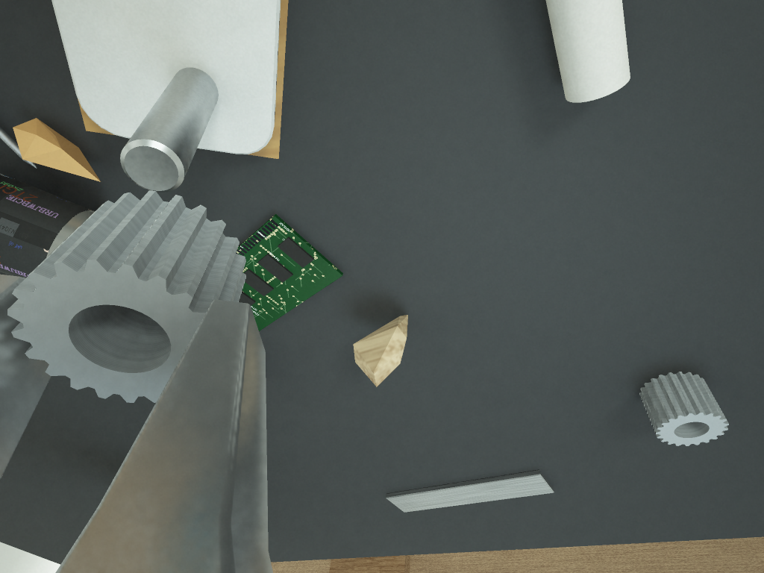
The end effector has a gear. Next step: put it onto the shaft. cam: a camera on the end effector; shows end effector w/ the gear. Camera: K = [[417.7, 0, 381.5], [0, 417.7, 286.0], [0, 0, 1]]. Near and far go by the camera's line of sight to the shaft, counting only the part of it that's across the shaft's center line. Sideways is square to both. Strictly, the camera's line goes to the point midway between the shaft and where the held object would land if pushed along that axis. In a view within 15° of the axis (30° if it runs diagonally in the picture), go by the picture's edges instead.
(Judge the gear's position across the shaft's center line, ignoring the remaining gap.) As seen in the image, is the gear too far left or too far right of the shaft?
Too far right

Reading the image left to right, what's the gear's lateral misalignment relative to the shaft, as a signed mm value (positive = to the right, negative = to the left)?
+10 mm

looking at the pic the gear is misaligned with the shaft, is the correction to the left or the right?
to the left

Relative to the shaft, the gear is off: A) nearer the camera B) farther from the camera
B

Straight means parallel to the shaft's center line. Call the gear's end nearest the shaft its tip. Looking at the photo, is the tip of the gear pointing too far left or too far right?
It's pointing too far right.

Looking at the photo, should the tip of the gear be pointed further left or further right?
It should be pointed further left.

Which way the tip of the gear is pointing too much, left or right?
It points too much to the right.

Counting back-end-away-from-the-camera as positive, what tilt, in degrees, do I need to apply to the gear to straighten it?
5 degrees

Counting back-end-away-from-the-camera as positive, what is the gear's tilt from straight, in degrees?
-5 degrees

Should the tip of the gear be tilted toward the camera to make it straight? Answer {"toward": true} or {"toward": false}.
{"toward": true}
